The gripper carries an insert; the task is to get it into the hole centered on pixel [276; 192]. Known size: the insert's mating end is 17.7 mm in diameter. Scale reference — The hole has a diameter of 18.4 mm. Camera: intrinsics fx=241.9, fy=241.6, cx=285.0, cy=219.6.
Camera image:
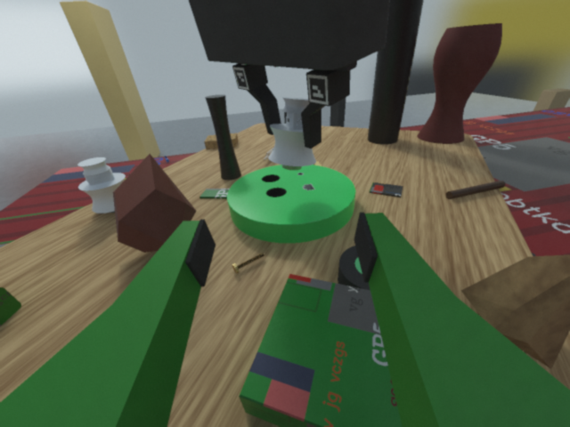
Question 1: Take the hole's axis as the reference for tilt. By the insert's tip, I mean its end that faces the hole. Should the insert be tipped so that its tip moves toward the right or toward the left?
Its tip should move toward the right.
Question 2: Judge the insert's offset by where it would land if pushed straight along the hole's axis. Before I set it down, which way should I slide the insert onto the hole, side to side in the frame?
Left
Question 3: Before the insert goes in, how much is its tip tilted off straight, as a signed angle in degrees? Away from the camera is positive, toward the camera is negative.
-5°
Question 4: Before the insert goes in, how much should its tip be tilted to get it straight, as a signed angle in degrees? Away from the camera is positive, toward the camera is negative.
+5°
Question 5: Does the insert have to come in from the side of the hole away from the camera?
No
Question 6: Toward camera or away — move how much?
8.7 mm away from the camera.
